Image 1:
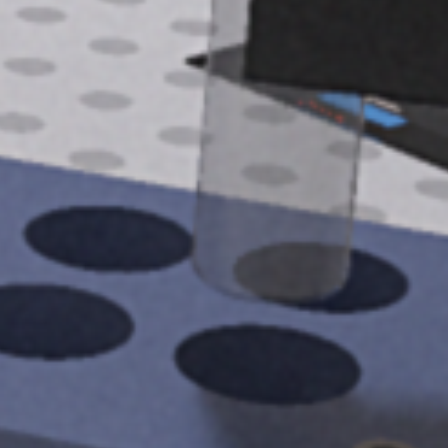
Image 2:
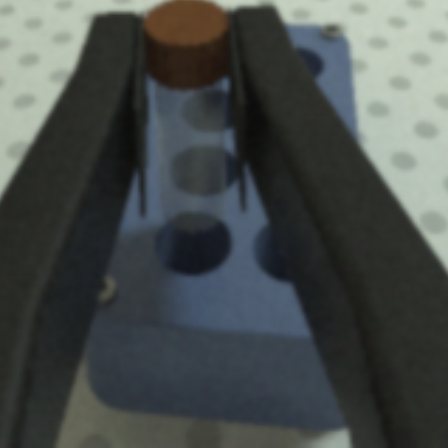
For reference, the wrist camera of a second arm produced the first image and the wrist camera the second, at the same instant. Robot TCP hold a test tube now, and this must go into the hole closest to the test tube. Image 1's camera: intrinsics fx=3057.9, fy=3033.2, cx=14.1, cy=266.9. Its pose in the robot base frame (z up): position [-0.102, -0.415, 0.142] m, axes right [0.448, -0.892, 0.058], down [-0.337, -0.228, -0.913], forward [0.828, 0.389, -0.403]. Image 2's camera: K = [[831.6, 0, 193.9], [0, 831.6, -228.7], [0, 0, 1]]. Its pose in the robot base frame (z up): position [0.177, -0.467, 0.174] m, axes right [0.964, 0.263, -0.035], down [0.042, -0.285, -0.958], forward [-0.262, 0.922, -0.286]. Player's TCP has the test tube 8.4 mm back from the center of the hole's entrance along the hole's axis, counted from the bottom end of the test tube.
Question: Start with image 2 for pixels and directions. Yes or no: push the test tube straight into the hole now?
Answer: Yes. It's lined up and straight, so push it straight in.
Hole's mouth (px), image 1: (267, 363)
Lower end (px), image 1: (268, 276)
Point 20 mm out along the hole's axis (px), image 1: (288, 159)
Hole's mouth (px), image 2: (193, 242)
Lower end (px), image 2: (193, 208)
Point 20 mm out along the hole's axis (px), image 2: (190, 166)
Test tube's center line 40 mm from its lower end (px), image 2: (187, 46)
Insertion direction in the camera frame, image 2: [0.04, 0.96, 0.29]
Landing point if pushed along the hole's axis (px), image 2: (195, 239)
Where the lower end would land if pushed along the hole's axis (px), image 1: (259, 360)
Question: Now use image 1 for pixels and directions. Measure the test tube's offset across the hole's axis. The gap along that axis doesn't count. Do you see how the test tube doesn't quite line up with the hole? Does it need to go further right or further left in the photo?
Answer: It needs to go further right.
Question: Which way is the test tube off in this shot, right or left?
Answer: It's off to the left.
